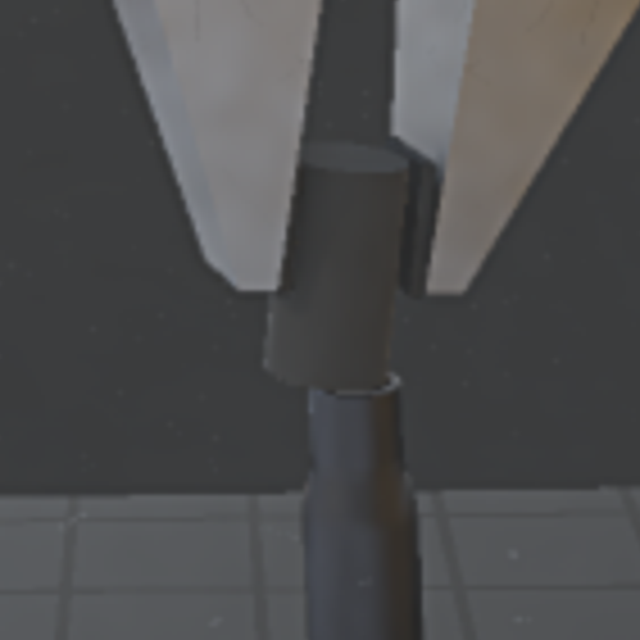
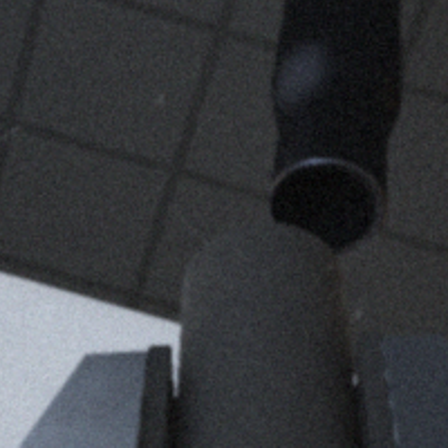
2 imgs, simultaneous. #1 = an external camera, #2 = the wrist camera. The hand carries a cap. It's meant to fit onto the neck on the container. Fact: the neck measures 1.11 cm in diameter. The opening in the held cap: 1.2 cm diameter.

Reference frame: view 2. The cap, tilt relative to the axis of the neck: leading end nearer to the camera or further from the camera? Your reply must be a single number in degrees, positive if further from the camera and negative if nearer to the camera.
-1
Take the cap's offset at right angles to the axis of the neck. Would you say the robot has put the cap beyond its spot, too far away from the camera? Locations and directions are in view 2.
Yes
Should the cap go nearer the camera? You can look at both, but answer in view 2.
Yes
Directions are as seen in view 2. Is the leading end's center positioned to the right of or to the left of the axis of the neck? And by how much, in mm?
5.1 mm left
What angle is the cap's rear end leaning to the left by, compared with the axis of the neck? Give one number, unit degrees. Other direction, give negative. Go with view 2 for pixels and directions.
-8
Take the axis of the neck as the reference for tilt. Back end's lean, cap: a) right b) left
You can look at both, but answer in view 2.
a
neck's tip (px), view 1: [354, 380]
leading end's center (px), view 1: [325, 373]
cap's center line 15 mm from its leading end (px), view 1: [336, 255]
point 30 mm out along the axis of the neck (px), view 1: [344, 147]
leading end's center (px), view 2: [263, 283]
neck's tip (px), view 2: [327, 209]
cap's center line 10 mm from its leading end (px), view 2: [265, 380]
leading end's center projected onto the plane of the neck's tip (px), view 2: [267, 254]
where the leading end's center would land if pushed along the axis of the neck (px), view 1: [326, 400]
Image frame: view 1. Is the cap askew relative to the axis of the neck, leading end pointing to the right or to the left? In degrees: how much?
8 degrees left
